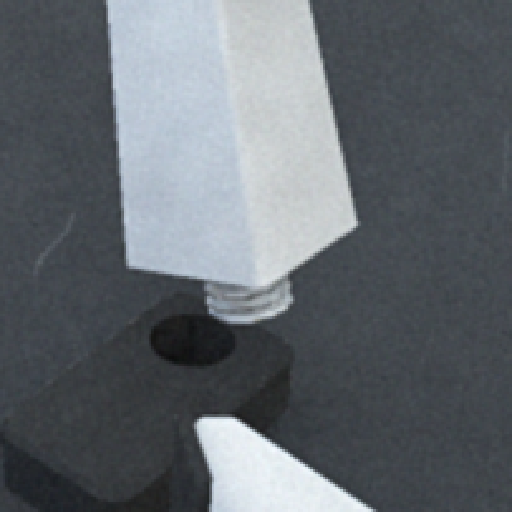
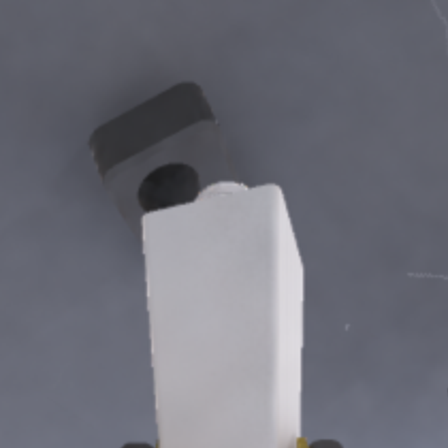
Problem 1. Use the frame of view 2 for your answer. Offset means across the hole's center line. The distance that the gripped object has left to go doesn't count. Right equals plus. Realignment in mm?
-11.6 mm
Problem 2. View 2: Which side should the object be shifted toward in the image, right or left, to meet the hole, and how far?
Left, 11.6 mm
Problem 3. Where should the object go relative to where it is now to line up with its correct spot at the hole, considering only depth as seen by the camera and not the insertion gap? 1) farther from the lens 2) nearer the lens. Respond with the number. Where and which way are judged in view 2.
1
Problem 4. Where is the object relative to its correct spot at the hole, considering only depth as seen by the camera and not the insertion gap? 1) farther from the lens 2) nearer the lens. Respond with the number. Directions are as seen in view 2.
2
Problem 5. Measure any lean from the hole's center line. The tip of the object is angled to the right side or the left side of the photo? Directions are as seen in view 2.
It is angled to the right side.
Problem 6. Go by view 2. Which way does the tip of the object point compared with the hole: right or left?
Right
